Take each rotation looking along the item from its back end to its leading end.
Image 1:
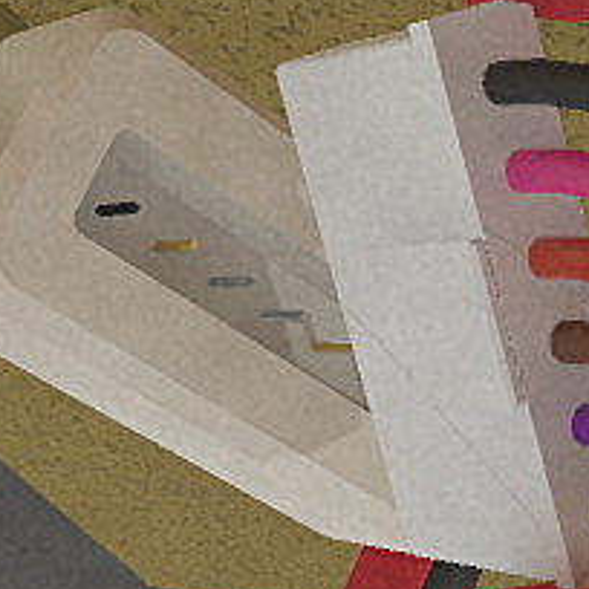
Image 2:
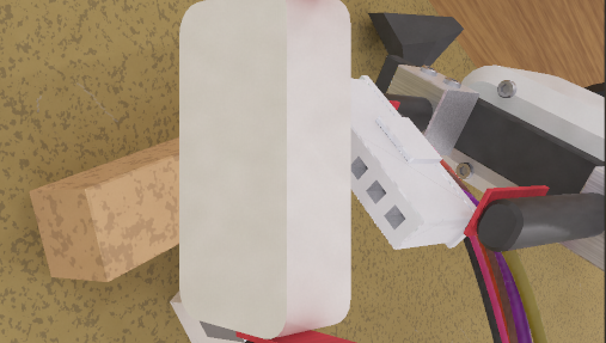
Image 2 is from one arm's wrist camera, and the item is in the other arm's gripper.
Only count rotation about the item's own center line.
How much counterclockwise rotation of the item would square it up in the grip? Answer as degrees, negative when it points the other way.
-18

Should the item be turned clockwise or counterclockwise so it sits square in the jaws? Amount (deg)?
18° clockwise
